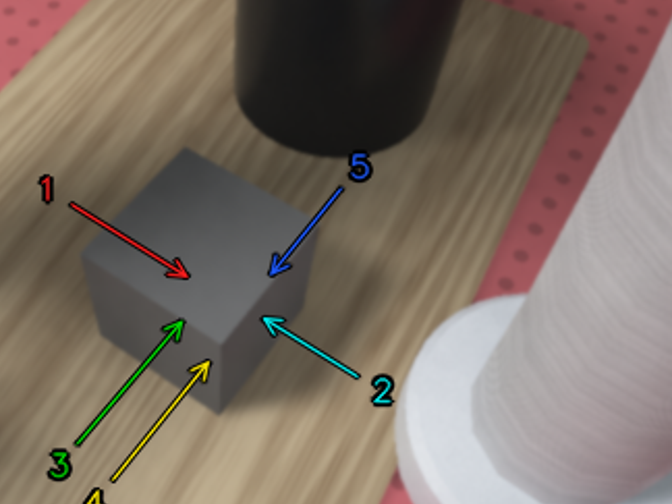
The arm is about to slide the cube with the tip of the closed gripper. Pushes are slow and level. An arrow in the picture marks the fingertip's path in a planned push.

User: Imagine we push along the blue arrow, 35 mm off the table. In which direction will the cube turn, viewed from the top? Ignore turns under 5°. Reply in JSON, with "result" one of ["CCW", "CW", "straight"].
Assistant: {"result": "CW"}

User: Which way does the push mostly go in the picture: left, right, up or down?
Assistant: down
